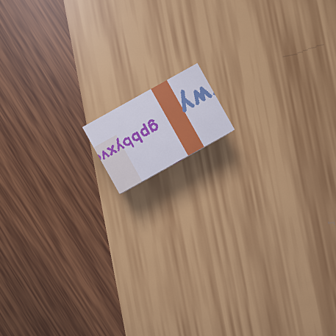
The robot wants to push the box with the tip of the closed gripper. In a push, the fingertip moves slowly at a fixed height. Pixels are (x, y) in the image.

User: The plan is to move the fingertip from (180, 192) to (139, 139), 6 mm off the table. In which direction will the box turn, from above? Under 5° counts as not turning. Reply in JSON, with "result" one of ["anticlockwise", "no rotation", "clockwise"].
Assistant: {"result": "clockwise"}
